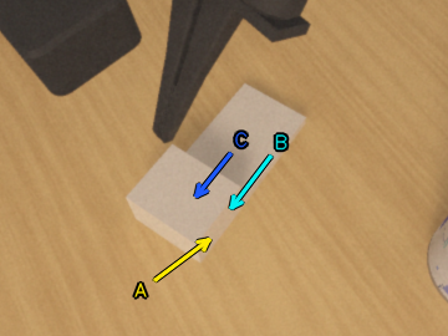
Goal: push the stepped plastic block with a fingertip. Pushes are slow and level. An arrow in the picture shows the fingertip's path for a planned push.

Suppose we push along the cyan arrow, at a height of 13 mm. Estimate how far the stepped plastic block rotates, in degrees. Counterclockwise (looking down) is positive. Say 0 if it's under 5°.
-9
